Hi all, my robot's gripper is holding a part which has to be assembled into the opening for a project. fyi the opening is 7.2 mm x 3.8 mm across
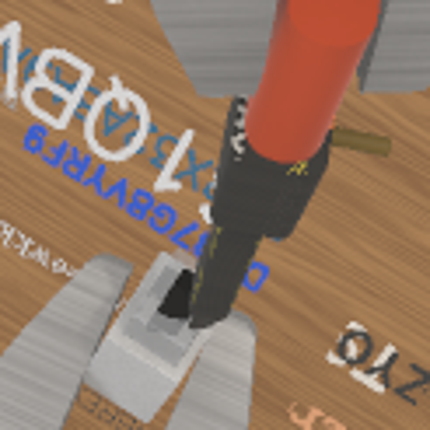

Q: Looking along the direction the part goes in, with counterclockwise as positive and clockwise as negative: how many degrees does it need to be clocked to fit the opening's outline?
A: -20°
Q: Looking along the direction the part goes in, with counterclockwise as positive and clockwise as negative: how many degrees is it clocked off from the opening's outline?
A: 20°
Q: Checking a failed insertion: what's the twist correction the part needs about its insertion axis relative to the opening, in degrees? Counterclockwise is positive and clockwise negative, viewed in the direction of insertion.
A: -20°
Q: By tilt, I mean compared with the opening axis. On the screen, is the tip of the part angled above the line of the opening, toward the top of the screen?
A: No
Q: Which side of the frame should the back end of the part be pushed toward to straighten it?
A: Right
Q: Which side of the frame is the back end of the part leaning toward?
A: Left
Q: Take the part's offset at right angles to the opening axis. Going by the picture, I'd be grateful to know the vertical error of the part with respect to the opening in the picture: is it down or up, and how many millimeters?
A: Down, 2.4 mm
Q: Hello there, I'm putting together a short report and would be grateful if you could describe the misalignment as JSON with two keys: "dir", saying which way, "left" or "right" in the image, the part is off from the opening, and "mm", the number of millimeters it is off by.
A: {"dir": "right", "mm": 1.8}
